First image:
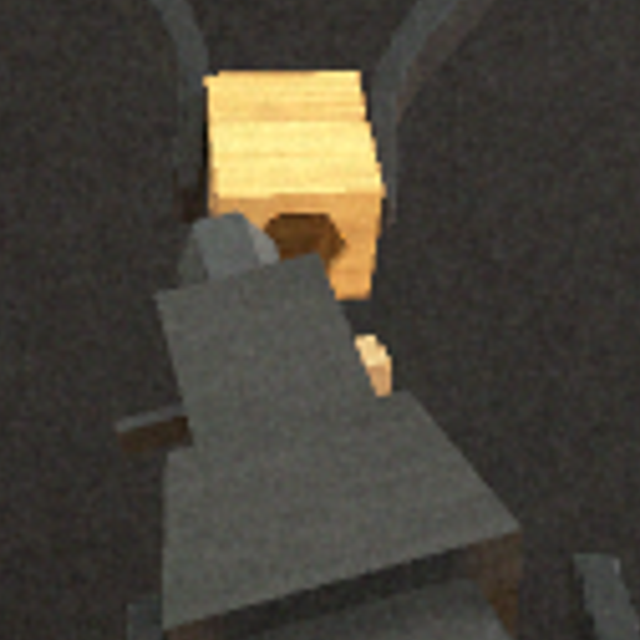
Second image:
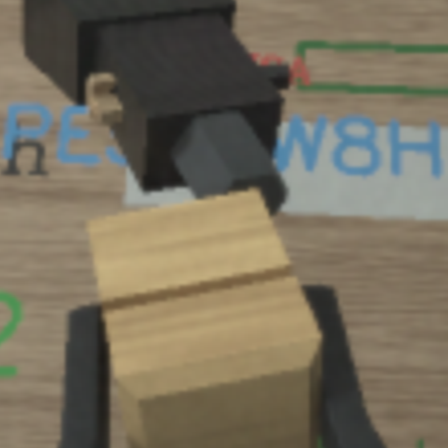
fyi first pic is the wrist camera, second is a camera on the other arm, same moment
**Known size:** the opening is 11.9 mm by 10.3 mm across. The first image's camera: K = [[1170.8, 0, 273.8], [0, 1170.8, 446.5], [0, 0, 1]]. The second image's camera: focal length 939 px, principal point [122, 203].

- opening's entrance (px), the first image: [297, 249]
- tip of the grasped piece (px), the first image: [222, 244]
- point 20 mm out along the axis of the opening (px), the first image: [316, 378]
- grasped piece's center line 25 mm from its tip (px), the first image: [274, 401]
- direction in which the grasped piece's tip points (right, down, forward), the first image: [-0.24, -0.74, 0.63]
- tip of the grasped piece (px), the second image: [249, 205]
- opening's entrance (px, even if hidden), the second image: [179, 263]
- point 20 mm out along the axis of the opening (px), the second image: [149, 162]
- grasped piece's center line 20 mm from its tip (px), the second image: [189, 109]
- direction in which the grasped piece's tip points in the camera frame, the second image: [0.29, 0.62, -0.73]
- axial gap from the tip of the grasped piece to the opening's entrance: 2.9 mm
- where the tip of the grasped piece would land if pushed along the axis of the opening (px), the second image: [256, 221]
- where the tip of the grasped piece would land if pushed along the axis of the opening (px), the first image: [220, 226]
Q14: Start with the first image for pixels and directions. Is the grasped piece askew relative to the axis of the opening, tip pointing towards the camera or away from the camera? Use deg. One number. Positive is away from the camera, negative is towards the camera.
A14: 3
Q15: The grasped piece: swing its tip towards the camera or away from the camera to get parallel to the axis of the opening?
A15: towards
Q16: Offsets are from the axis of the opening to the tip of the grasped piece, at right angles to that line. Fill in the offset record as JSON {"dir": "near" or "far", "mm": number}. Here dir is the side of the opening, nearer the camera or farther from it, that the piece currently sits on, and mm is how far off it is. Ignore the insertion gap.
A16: {"dir": "near", "mm": 5.0}
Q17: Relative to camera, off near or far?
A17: Near
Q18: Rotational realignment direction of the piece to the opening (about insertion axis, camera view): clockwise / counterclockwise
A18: clockwise
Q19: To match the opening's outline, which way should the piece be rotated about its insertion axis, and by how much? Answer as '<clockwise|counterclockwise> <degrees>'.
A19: clockwise 9
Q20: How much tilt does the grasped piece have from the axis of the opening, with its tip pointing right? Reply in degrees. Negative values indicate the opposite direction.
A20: -9
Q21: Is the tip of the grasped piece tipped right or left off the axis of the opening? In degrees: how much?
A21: left, 9°
